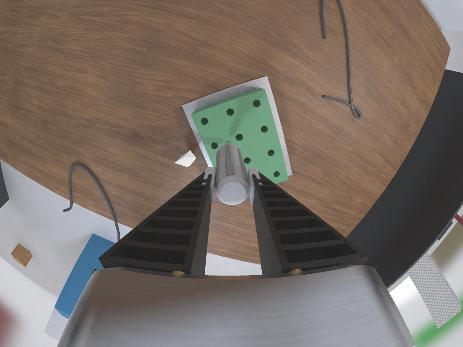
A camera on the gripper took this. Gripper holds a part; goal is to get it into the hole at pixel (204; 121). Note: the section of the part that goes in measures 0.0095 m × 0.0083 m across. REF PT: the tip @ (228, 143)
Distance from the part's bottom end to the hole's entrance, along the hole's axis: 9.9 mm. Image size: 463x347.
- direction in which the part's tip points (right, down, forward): [-0.04, -0.47, 0.88]
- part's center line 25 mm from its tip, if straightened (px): (228, 151)
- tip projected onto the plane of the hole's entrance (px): (227, 140)
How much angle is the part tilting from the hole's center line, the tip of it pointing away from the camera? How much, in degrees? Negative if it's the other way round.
+1
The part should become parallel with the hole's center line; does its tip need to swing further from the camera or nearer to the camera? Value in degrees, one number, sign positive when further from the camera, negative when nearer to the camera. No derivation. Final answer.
-1
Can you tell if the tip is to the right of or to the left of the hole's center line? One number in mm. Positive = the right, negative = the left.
+32.3
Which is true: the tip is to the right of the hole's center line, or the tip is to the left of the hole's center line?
right
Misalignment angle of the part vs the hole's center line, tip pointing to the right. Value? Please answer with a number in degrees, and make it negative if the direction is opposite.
0
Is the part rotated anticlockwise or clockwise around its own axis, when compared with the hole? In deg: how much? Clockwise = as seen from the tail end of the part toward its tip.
Hard to tell from this view: somewhere between 42° clockwise and 10° clockwise. A closer look or another angle would help.
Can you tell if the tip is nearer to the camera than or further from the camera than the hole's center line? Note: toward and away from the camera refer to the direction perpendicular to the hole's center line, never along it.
further
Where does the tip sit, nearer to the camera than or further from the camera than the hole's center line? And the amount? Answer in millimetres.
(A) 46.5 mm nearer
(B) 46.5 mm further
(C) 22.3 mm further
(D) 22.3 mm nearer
C
